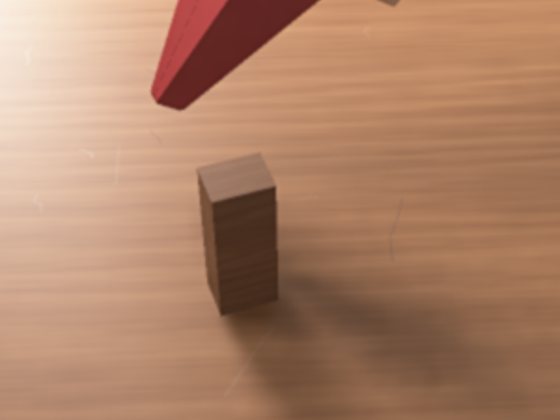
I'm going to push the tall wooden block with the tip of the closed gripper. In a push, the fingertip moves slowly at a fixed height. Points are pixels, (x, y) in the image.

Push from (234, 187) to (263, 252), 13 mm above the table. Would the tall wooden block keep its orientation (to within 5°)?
No.
